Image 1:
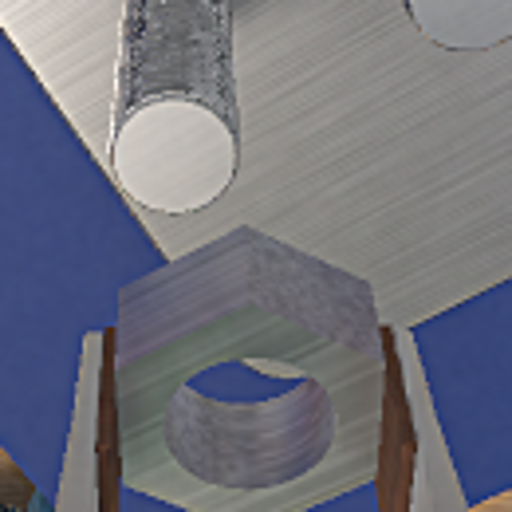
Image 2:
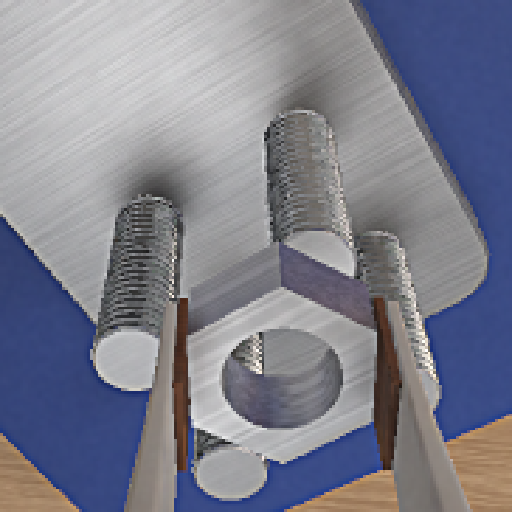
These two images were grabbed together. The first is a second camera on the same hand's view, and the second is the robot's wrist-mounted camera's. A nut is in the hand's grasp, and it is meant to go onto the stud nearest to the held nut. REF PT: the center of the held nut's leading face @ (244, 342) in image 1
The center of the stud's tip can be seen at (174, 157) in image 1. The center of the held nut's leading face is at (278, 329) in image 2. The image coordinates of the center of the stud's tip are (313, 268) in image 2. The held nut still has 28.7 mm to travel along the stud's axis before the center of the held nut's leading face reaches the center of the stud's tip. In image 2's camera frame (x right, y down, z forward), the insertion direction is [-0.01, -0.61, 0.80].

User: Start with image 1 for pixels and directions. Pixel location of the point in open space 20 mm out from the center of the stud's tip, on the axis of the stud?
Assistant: (173, 238)

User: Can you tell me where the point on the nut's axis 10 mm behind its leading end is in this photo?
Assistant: (248, 403)

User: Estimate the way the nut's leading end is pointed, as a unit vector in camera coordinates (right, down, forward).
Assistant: [-0.01, -0.64, 0.77]

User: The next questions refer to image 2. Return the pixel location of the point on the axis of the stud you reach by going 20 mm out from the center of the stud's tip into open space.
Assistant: (321, 335)

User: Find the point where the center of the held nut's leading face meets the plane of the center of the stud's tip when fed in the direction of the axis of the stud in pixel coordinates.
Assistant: (272, 231)

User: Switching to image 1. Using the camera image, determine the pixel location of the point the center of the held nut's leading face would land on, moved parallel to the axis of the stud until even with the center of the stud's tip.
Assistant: (235, 215)

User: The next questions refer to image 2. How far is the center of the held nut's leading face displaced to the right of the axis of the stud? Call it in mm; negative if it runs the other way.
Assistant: -7

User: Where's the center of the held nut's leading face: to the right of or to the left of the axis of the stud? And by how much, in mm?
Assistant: Left, 7 mm

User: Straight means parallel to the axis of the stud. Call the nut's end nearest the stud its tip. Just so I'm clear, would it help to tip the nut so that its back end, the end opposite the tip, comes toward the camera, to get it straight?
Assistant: No

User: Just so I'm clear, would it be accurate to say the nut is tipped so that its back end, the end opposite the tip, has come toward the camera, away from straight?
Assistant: Yes

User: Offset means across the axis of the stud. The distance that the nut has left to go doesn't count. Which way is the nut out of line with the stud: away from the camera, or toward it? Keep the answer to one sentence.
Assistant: It is out of line toward the camera.

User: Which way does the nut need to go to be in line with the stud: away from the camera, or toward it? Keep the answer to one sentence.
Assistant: It needs to go away from the camera.
